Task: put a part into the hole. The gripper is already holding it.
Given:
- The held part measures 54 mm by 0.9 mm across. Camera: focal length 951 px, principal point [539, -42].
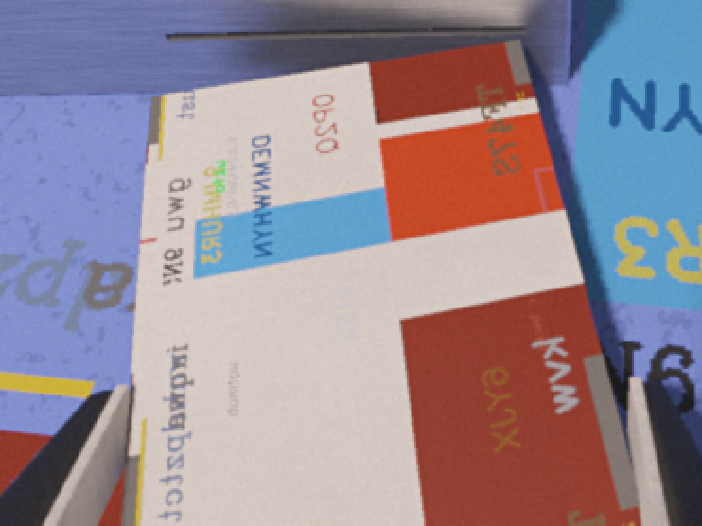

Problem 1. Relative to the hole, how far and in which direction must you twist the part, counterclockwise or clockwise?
Twist it 2° counterclockwise.
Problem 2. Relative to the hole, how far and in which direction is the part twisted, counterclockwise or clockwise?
It's twisted 2° clockwise.
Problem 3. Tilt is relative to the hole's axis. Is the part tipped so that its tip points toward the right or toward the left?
Its tip points toward the left.
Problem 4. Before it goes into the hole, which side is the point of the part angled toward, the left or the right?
It's angled toward the left.
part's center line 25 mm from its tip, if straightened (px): [319, 224]
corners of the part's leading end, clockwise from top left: [160, 94], [510, 39], [510, 43], [162, 98]
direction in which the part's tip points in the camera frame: [-0.22, -0.71, 0.67]
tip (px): [341, 68]
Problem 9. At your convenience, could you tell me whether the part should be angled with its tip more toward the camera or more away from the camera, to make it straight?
Toward
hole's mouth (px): [346, 33]
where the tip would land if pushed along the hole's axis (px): [346, 33]
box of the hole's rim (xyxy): [168, 27, 521, 40]
